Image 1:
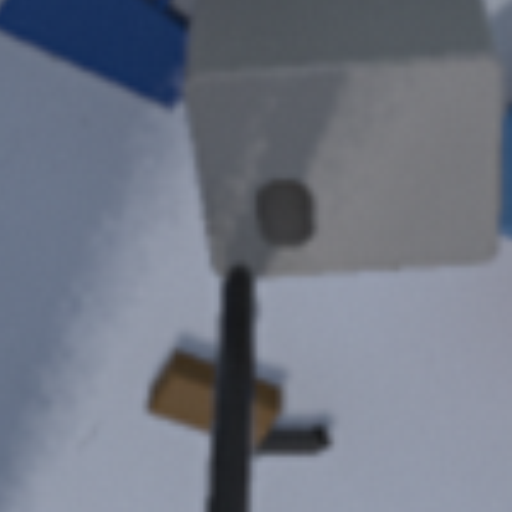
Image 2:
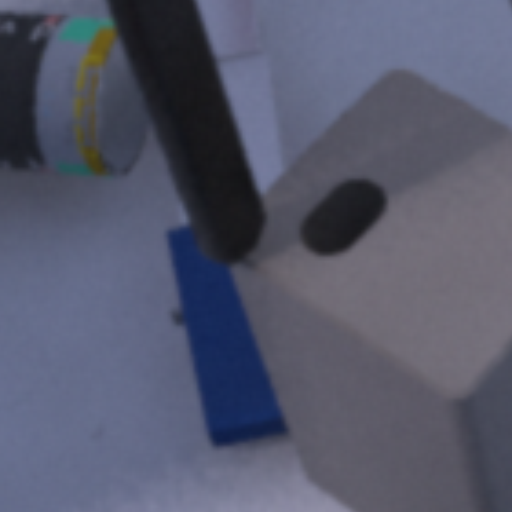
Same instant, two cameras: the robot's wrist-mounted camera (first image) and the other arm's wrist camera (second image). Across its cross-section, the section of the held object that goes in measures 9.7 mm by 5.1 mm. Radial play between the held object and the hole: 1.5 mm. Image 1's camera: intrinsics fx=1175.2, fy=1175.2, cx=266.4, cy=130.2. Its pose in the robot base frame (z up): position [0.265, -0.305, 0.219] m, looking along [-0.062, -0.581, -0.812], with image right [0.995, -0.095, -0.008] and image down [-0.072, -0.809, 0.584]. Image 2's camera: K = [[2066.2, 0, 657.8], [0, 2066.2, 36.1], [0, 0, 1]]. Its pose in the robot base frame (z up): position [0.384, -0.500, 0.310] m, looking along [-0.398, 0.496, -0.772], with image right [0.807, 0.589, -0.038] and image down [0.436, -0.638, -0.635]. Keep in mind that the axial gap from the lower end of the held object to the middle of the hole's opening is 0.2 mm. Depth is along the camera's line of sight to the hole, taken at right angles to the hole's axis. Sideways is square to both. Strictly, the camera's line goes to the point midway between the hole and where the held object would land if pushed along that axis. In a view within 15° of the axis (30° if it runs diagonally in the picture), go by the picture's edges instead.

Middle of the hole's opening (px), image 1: [285, 214]
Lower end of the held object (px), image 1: [240, 279]
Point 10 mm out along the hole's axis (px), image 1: [286, 263]
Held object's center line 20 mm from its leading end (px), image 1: [234, 384]
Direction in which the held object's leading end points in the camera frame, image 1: [0.02, -0.58, 0.81]
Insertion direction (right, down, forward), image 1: [0.01, -0.58, 0.81]
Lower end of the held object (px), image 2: [238, 249]
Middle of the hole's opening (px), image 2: [343, 216]
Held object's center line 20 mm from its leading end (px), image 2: [205, 154]
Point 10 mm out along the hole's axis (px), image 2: [330, 170]
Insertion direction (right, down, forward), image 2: [0.04, 0.63, 0.77]
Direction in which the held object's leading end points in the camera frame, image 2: [0.04, 0.64, 0.77]
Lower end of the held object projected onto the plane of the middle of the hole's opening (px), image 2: [239, 249]
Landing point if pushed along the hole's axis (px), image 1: [240, 278]
